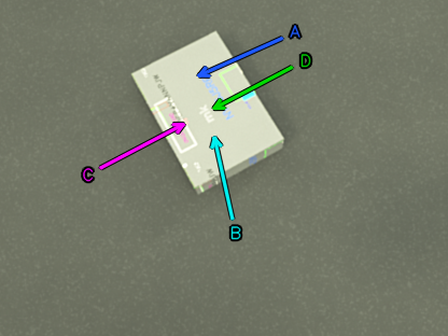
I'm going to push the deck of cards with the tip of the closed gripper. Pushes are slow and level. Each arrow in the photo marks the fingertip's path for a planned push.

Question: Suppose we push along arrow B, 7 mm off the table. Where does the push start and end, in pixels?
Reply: From (232, 218) to (214, 138)

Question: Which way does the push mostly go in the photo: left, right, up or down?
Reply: up

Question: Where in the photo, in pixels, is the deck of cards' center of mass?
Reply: (207, 111)

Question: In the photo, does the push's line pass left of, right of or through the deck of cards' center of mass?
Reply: Through it

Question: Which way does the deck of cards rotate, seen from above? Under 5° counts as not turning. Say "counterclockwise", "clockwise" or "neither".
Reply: neither
